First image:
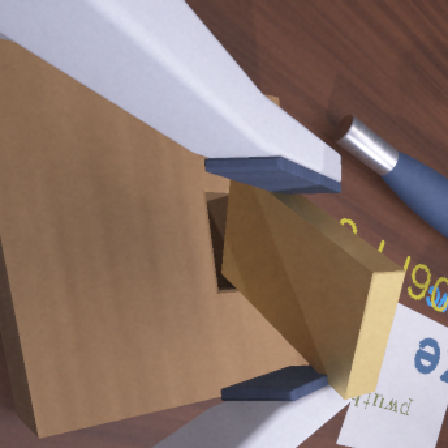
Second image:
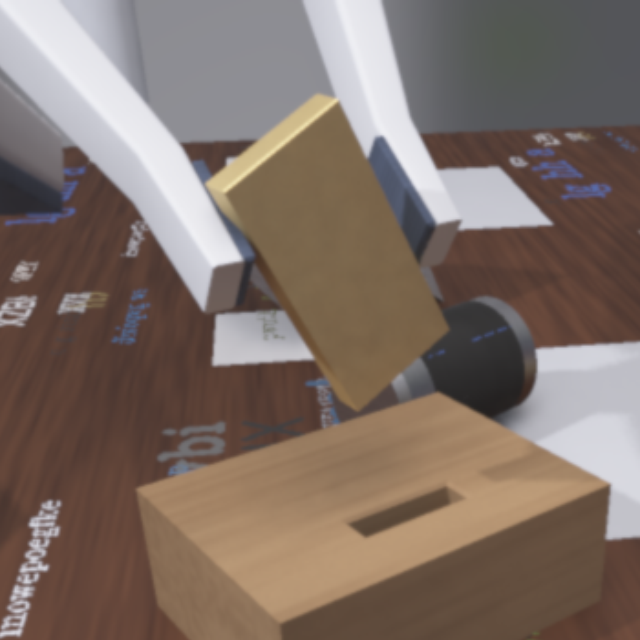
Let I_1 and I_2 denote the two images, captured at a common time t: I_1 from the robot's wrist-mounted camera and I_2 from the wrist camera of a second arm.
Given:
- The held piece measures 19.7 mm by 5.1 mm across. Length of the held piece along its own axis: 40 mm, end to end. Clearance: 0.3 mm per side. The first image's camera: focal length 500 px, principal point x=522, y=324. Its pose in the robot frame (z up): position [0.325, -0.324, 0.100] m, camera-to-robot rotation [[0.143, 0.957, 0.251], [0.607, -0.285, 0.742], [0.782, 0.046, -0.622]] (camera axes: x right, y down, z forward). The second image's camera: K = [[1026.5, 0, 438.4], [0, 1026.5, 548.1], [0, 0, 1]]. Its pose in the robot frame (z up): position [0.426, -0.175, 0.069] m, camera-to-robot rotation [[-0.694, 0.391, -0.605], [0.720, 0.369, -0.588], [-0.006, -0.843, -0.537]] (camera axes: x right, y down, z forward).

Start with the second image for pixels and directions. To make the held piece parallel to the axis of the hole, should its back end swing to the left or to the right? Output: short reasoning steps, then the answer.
Tip at x=395, y=365
30 mm back along its center line: x=307, y=205
If it were straight, that would be at x=389, y=164
The difference has a component of 81.5 px to the left
At about 7.29 px/mm, that's 81.5 / 7.29 = 11.2 mm
Its back end leans asin(11.2 / 30) = 22° that way, so its tip points to the right
=> Right
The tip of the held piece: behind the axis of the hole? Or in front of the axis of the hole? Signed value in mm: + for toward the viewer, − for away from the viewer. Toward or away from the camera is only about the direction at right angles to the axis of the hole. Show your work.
The second image: tip at x=395, y=365, hole at x=408, y=507
The first image: tip at x=241, y=220, hole at x=227, y=241
Let g be the gap along the axis, d the offset away from the second image's camera, and s the offset to the right in the second image
s ≈ -1.4 mm
In the second image it looks 22.2 mm out along the axis: 0.86 g + 0.5 d = 22.2
In the first image it looks 2.9 mm out along the axis: 0.37 g - 0.69 d + 0.63 s = 2.9
Solving: g = 22.1 mm, d = 6.4 mm
=> -6.4
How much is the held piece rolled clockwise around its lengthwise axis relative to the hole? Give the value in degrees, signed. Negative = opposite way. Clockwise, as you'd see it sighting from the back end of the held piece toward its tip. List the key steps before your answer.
Across its tip, its midline runs from x=349, y=406 to x=440, y=325
Matched to the hole, that would run from x=349, y=407 to x=439, y=325
So it's rolled about 1° clockwise
=> 1
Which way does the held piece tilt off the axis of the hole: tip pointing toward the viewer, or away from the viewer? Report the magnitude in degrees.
17° away
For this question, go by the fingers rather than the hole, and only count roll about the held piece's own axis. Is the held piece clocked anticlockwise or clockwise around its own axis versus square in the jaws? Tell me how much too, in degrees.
3° anticlockwise
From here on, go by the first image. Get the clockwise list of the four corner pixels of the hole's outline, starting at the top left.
x=206, y=191, x=235, y=193, x=247, y=288, x=219, y=290
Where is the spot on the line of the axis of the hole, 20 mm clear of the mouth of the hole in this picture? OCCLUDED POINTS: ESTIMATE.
x=272, y=235
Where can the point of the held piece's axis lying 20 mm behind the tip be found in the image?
x=300, y=272
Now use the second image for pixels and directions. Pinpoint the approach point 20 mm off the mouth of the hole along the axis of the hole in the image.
x=405, y=393
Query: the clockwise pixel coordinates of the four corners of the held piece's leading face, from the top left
x=340, y=401, x=430, y=321, x=450, y=330, x=358, y=412
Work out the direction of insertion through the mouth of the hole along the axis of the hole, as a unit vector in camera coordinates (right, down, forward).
[0.01, 0.84, 0.54]
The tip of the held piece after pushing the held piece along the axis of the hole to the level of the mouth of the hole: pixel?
x=399, y=489
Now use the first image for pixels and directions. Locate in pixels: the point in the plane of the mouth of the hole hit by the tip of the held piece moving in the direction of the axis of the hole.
x=194, y=229
